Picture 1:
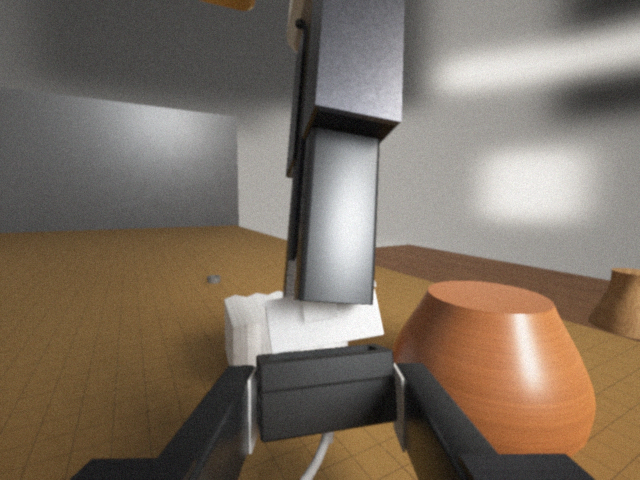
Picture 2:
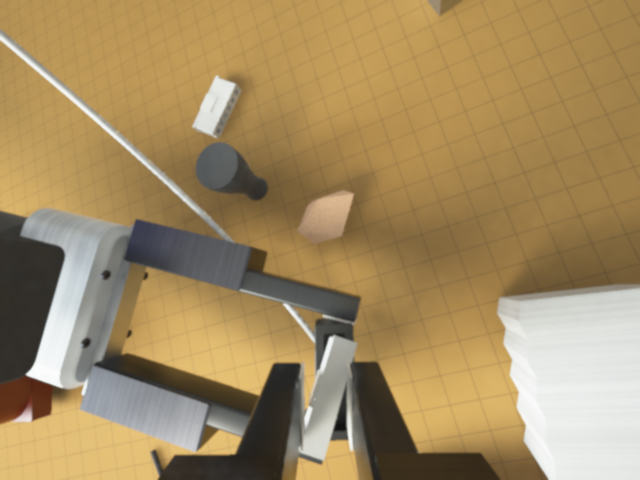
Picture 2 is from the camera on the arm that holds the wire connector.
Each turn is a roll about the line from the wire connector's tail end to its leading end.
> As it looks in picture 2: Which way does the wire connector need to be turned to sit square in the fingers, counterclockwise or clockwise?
counterclockwise
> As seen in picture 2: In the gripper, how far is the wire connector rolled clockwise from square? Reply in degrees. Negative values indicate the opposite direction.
19
